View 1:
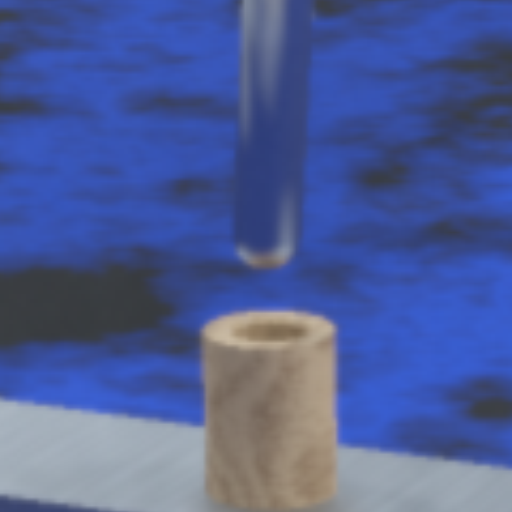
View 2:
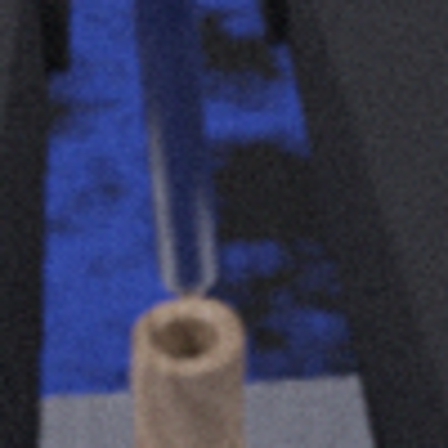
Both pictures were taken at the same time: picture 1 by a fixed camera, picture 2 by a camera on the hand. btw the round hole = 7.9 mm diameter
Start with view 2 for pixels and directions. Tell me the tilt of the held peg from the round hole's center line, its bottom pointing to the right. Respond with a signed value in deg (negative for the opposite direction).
4
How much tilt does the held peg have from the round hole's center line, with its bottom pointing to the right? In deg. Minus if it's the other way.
4
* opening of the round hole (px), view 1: [269, 329]
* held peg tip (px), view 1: [265, 266]
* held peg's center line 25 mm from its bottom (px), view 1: [276, 31]
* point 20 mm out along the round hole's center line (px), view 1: [266, 140]
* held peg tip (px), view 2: [190, 290]
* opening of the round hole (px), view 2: [187, 335]
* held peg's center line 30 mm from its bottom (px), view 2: [169, 66]
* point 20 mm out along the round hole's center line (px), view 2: [184, 189]
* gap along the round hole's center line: 6.5 mm
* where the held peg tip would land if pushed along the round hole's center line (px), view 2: [192, 337]
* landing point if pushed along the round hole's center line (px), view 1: [266, 328]
